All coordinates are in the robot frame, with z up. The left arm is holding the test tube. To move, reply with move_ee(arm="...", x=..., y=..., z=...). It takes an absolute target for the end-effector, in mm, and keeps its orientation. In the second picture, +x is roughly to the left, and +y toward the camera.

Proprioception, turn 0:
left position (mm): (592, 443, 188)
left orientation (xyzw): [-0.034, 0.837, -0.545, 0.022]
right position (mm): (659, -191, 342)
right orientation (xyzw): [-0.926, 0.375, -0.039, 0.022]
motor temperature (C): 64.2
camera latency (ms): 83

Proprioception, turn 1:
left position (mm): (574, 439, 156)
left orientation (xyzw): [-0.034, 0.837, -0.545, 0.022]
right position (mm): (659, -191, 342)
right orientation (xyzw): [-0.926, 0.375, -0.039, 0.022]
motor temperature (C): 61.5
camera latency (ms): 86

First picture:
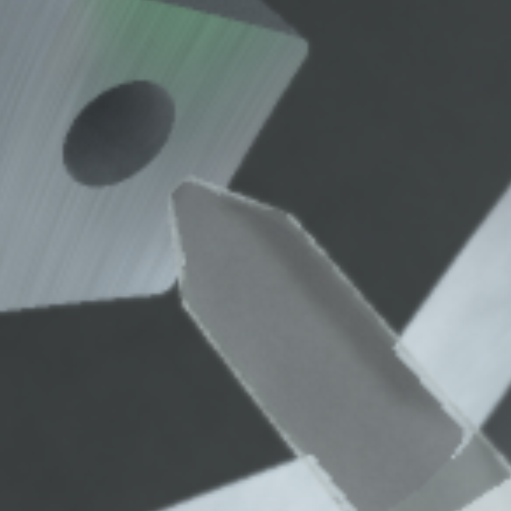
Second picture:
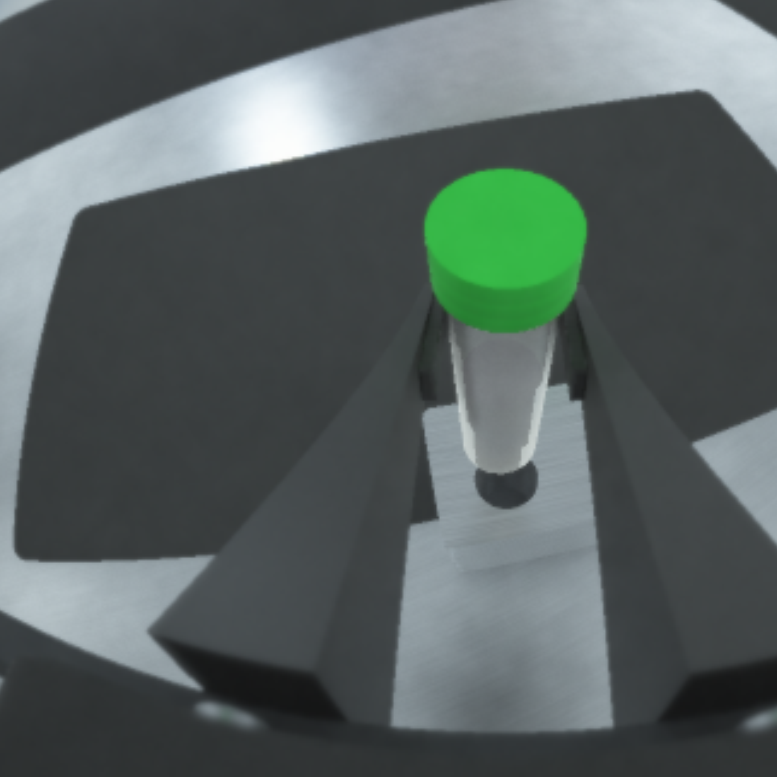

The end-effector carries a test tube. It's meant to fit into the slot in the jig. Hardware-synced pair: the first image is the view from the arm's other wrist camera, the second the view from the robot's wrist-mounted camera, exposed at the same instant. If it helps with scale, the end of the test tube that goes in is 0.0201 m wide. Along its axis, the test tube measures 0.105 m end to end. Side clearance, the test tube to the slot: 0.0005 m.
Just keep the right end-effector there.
move_ee(arm="right", x=659, y=-191, z=342)

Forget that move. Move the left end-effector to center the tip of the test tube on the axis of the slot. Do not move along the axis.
move_ee(arm="left", x=572, y=439, z=156)
